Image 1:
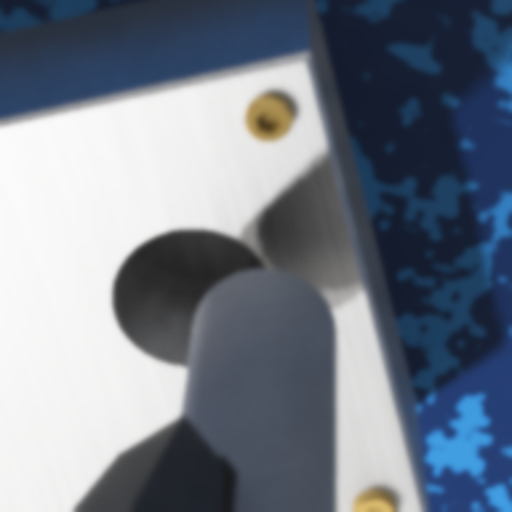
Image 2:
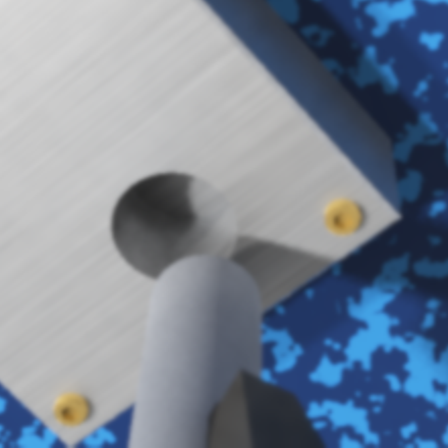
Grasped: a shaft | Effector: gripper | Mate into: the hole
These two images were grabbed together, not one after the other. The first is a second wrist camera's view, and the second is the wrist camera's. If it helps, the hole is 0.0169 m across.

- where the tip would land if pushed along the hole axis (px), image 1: [265, 284]
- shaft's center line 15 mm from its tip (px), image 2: [200, 373]
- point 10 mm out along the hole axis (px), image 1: [188, 357]
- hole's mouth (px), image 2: [174, 228]
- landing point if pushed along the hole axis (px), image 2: [210, 267]

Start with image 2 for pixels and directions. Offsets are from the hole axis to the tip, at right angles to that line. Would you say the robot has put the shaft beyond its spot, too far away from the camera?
Yes
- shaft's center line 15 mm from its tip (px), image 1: [258, 423]

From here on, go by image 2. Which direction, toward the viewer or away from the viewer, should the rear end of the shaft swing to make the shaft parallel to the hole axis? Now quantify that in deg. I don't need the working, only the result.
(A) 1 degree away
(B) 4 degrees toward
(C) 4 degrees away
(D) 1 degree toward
C

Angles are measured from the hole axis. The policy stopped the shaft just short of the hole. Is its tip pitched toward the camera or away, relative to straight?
Its tip is pitched away from the camera.
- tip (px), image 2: [205, 304]
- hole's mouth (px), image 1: [192, 298]
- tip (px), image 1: [264, 333]
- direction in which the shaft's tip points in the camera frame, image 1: [0.00, -0.28, 0.96]

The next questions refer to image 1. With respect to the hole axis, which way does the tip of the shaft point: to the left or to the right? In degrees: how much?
right, 2 degrees

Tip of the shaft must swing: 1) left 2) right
1
